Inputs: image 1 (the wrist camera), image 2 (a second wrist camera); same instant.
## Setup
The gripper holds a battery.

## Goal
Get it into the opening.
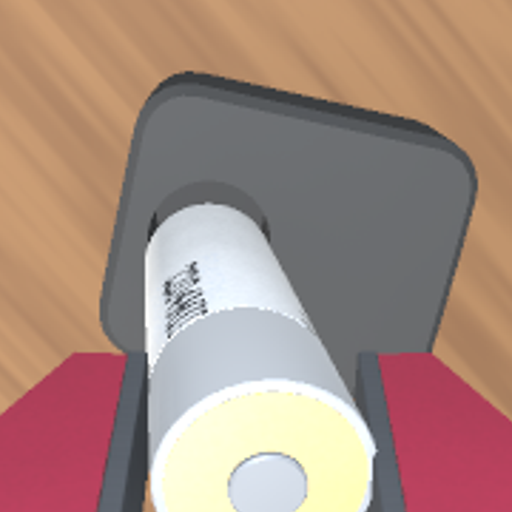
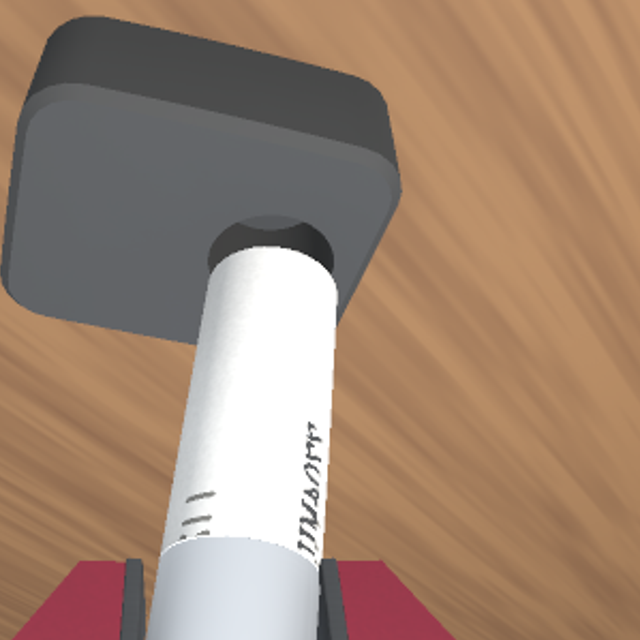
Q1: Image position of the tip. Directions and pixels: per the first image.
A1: (207, 264)

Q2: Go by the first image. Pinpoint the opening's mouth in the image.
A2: (209, 240)

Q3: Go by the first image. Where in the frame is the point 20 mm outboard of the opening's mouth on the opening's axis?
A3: (207, 277)

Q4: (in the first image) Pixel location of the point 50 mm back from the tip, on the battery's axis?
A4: (241, 392)

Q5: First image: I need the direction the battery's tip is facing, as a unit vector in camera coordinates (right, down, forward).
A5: [-0.13, -0.09, 0.99]

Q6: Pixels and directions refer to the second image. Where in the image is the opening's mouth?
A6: (271, 263)

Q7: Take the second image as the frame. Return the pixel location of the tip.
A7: (272, 292)

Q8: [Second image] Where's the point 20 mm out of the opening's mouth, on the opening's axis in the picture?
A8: (271, 352)

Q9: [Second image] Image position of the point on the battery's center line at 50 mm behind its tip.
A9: (239, 572)

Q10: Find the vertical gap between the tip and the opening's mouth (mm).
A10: 8.5 mm

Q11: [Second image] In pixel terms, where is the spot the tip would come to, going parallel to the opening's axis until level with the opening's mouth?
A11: (272, 256)

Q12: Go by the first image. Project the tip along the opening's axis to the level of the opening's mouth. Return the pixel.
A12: (208, 249)

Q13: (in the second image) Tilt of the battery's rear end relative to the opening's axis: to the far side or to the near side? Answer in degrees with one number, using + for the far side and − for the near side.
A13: +1.0

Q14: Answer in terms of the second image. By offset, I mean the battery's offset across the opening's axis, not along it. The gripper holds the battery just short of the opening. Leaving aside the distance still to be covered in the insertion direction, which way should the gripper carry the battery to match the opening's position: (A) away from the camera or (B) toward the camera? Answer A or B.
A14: A

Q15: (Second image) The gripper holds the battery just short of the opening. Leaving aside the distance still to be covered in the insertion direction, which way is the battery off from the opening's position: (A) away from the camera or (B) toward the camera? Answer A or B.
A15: B

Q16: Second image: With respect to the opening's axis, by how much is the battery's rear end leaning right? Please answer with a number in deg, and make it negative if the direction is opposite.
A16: -4.9

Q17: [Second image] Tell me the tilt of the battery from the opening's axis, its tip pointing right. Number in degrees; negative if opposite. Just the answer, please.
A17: +4.9
